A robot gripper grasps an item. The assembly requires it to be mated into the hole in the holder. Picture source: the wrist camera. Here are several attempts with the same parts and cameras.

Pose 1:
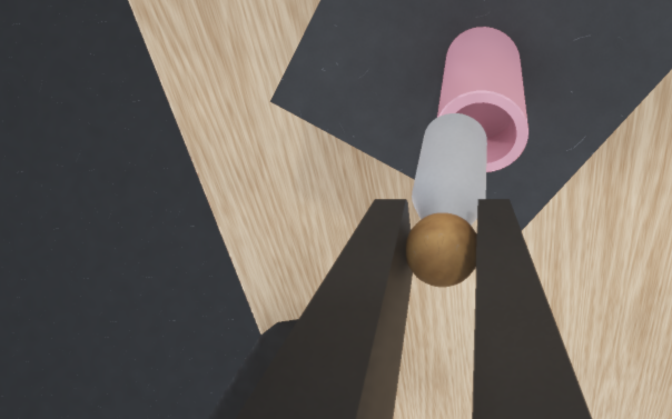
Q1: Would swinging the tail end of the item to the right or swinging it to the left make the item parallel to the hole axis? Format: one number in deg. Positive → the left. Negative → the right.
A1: -1
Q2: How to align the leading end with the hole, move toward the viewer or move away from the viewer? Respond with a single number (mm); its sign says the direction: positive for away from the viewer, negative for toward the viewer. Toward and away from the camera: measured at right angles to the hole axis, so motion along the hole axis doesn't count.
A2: 3
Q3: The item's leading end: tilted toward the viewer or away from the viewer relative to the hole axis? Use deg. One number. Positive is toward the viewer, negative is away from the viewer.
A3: -1
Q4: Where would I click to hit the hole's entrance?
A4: (481, 134)

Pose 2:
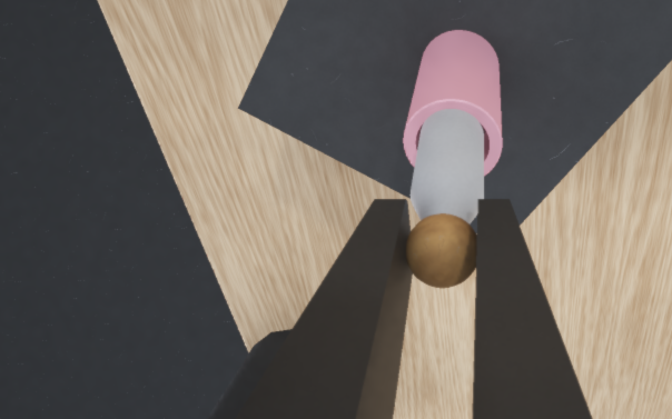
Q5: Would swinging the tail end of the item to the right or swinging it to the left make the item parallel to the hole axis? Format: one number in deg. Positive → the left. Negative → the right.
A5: 0
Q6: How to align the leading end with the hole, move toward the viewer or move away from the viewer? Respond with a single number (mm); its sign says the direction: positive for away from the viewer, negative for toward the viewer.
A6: 3
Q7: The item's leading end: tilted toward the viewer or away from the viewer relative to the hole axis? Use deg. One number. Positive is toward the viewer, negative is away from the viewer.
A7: 1
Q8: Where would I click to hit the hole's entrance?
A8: (452, 144)

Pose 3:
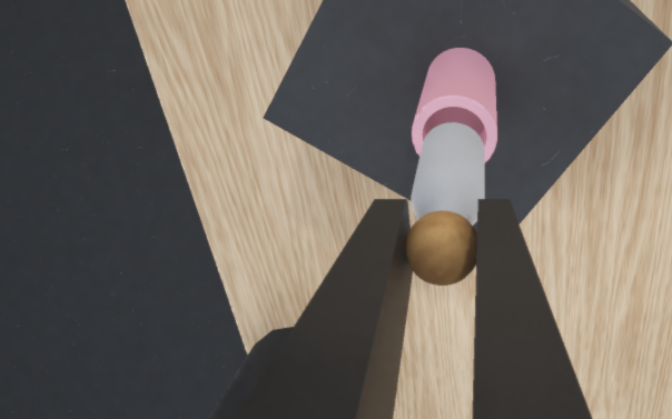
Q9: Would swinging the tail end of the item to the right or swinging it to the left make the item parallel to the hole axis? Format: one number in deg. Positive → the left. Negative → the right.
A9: 0
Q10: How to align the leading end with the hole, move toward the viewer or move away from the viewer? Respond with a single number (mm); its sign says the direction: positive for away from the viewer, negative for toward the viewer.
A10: 6
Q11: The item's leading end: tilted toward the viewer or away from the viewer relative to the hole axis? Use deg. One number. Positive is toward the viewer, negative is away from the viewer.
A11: 0
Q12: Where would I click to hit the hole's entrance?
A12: (454, 136)
